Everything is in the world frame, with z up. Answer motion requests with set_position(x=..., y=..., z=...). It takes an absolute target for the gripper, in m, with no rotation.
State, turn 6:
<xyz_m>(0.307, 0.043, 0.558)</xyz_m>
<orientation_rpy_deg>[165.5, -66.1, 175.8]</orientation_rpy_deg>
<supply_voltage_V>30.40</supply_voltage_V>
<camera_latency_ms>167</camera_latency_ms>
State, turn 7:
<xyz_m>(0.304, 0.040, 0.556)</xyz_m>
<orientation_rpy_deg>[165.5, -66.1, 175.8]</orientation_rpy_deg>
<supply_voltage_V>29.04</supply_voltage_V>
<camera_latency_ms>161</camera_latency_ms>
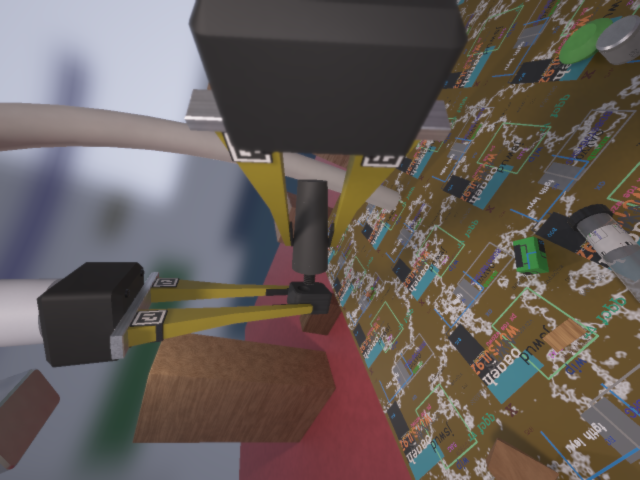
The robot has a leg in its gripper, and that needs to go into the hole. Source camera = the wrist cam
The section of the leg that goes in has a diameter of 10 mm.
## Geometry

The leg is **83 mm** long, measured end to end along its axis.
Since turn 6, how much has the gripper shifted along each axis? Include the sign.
(-0.003, -0.003, -0.002)
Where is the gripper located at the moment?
(0.304, 0.040, 0.556)
